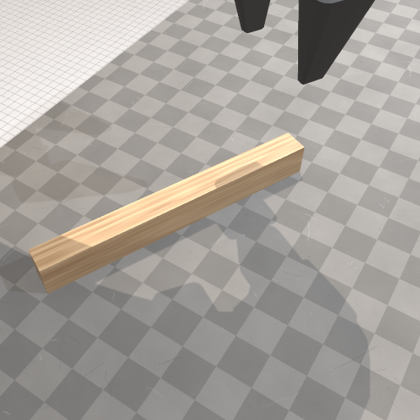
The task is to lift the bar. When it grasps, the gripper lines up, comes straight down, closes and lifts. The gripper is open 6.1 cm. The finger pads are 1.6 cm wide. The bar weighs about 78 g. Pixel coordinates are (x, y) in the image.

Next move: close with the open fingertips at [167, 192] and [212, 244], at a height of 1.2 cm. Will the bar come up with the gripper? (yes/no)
yes
